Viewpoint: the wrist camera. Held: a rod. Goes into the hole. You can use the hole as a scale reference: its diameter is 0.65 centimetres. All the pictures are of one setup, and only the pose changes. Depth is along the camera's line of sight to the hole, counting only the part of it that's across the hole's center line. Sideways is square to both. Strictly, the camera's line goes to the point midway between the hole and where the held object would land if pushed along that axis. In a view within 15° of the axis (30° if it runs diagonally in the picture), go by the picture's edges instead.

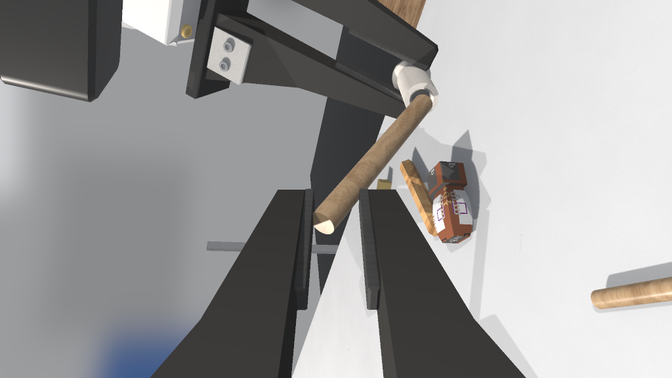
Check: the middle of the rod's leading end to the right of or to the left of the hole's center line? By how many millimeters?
0.0 mm
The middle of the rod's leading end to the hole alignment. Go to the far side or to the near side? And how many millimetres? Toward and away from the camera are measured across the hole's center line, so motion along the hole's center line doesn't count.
0.0 mm
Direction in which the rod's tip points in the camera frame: [0.51, -0.58, 0.64]

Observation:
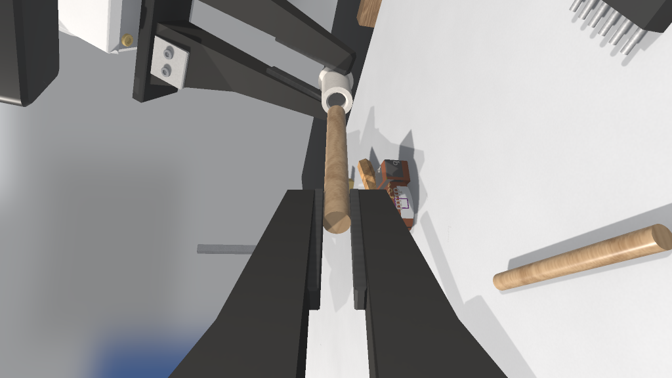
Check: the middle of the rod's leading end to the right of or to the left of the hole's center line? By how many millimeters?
0.5 mm left
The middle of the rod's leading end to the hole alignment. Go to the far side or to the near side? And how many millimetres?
1.3 mm to the near side
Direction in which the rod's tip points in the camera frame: [0.00, -0.55, 0.84]
